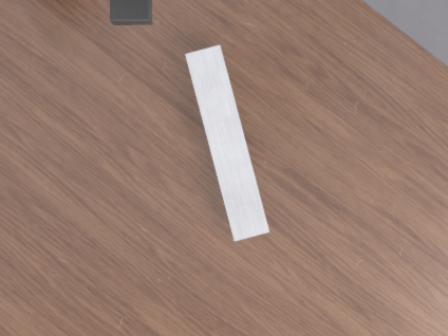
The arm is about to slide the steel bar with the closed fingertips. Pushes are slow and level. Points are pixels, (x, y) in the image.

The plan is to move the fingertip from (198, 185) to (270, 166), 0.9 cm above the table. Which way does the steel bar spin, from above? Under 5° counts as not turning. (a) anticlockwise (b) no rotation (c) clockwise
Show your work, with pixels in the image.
In the image, it goes mostly right.
The center of mass is at (227, 143).
The push's line passes below the center of mass.
Pushing right, below the center of mass, turns it counterclockwise.
Answer: a
